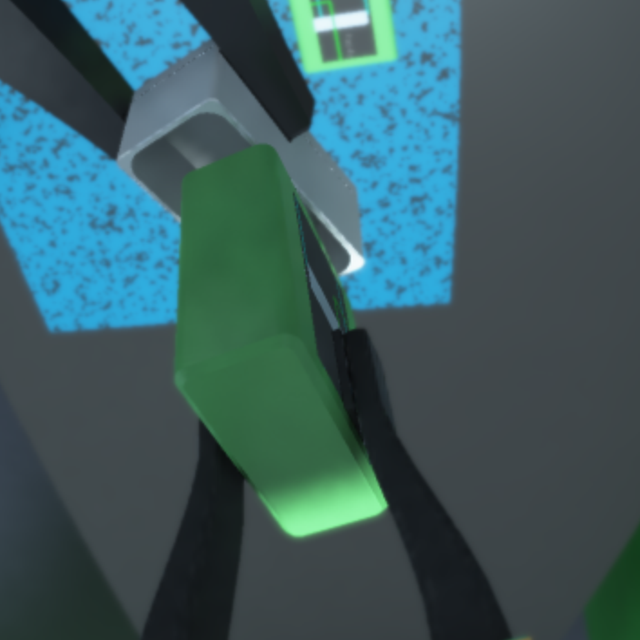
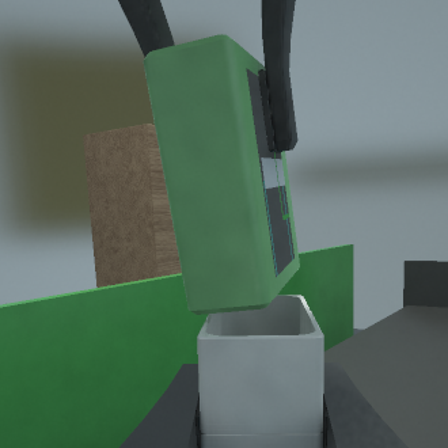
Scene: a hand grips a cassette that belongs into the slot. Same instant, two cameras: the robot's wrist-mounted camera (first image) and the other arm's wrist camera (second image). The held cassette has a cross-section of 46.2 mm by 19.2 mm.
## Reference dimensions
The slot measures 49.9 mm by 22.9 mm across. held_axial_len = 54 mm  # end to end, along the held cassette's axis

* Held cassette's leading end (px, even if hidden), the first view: (271, 244)
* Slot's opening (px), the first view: (246, 214)
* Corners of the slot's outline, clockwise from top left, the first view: (121, 163), (212, 103), (359, 264), (273, 305)
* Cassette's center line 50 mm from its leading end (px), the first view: (291, 434)
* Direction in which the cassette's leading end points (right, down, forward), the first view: [0.00, -0.69, 0.73]
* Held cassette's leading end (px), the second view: (252, 290)
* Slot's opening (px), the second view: (260, 312)
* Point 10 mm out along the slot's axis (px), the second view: (259, 271)
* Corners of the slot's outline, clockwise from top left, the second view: (221, 296), (299, 295), (318, 334), (203, 336)
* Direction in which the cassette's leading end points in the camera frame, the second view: [0.15, 0.96, 0.23]
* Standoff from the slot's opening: 4.6 mm
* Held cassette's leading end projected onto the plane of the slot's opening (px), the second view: (252, 307)
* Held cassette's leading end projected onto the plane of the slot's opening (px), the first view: (272, 229)
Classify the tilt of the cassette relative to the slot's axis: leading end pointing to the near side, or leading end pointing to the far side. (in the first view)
Far side
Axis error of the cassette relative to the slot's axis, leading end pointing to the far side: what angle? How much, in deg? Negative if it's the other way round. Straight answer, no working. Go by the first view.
+7
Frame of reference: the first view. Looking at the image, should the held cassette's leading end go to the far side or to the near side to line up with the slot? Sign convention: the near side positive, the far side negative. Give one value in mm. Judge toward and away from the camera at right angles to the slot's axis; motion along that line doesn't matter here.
+3.6
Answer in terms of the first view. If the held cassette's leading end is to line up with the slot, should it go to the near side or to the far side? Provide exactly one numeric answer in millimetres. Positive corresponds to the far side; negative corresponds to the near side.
-3.6
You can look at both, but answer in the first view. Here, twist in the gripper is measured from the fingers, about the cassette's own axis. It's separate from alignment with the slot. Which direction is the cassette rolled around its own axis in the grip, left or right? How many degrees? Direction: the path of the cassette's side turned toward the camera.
0°
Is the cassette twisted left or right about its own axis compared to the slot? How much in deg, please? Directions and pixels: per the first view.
Right, 13°
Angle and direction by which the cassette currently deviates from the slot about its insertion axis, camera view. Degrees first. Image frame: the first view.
13° clockwise
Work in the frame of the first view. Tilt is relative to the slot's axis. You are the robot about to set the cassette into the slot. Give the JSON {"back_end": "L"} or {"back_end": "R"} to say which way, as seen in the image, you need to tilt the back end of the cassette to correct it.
{"back_end": "L"}
